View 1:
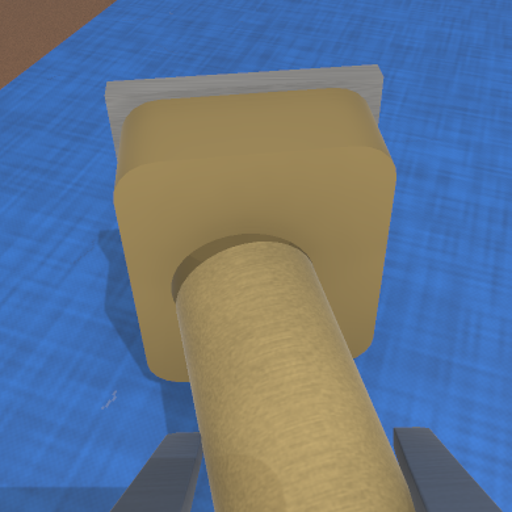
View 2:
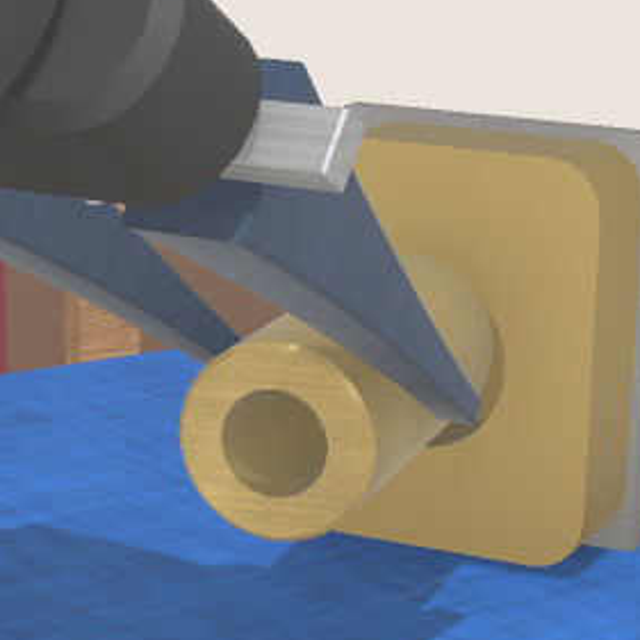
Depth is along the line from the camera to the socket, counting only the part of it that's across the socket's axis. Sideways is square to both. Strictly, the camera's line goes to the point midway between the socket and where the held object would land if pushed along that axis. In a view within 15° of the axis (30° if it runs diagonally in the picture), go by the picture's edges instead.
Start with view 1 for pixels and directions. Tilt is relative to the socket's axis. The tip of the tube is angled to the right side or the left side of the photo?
It is angled to the left side.

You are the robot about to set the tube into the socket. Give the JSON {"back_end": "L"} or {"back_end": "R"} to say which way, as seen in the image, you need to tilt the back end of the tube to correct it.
{"back_end": "L"}

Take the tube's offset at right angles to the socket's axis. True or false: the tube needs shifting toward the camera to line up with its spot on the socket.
False

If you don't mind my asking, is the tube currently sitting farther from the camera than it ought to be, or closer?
closer

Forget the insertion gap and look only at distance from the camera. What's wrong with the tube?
Too close to the camera.
